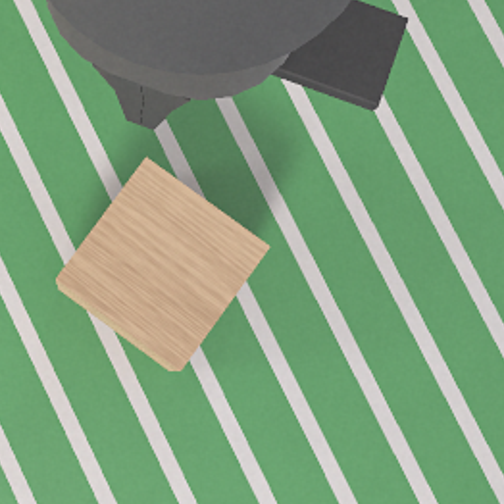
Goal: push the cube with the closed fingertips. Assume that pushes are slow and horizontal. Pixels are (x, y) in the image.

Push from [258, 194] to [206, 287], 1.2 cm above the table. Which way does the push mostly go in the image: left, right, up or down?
down

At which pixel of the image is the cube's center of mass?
[158, 269]

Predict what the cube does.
It slides, and turns clockwise by about 35° (seen from above).
